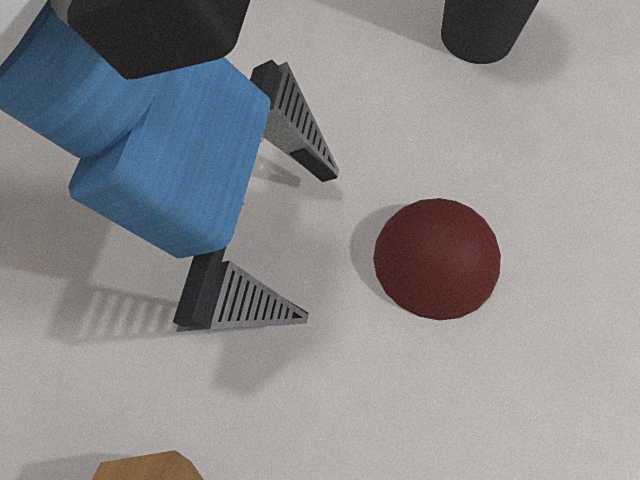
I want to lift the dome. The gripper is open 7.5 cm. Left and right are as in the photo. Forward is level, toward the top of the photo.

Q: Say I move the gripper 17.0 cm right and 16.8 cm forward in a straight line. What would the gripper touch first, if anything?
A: The dome
